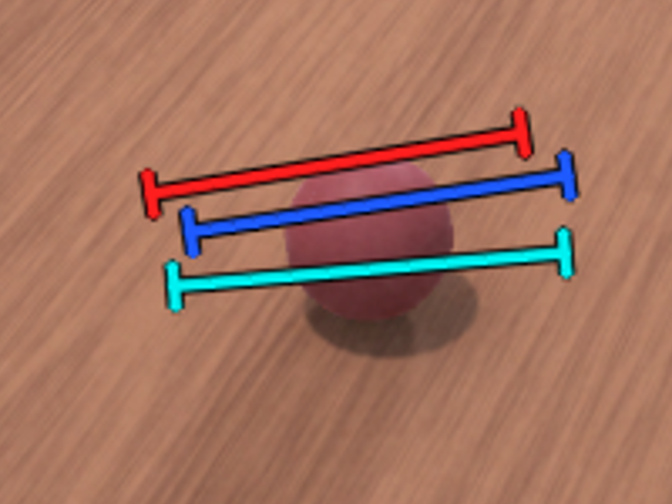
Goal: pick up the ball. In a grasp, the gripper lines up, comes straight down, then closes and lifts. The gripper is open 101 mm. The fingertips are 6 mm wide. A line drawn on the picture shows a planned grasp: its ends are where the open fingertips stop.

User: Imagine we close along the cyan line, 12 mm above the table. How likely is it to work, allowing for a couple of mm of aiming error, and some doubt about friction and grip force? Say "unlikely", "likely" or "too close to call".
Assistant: likely
